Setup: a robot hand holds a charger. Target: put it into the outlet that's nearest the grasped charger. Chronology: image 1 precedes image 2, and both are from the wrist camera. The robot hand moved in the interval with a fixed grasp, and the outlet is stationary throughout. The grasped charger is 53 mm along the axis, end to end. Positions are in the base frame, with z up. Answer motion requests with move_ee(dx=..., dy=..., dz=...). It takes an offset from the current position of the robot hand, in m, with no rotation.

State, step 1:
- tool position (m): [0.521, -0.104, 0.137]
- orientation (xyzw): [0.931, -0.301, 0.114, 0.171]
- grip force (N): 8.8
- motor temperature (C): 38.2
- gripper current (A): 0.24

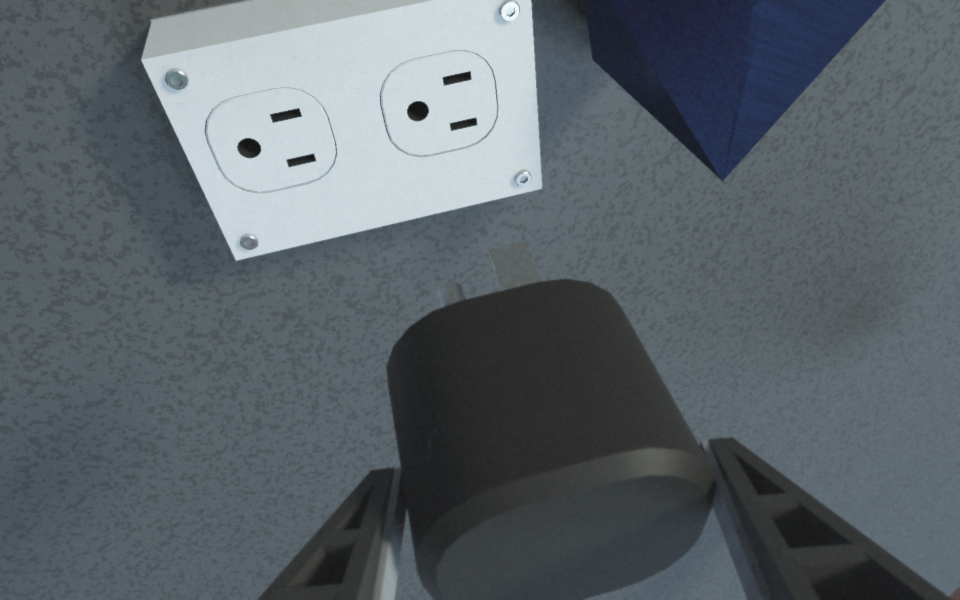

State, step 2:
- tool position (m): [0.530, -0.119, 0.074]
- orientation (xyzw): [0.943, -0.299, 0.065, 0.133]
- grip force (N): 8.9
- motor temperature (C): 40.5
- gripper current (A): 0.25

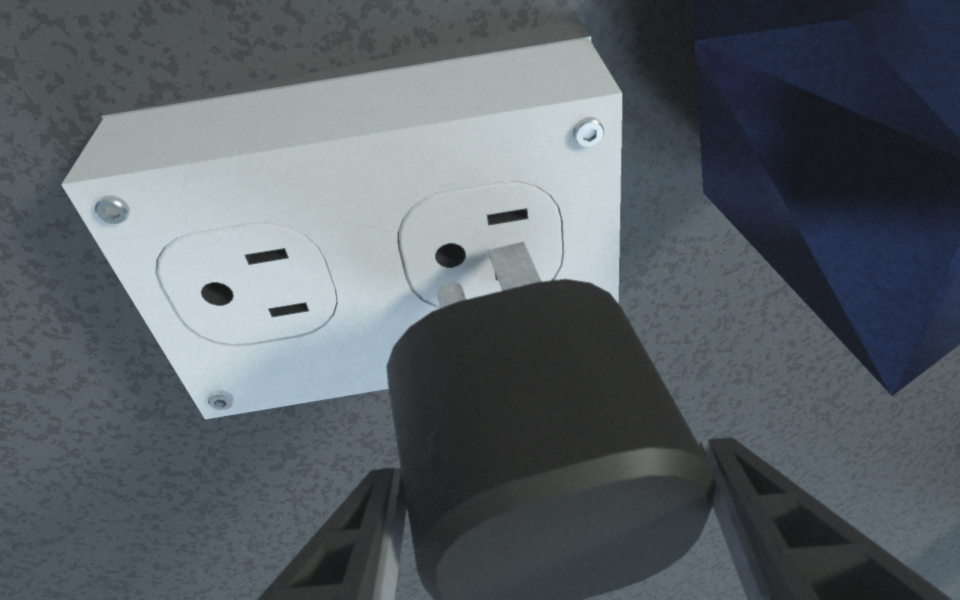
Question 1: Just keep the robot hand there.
move_ee(dx=0.000, dy=0.000, dz=0.000)
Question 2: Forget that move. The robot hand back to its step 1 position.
move_ee(dx=-0.009, dy=0.015, dz=0.063)
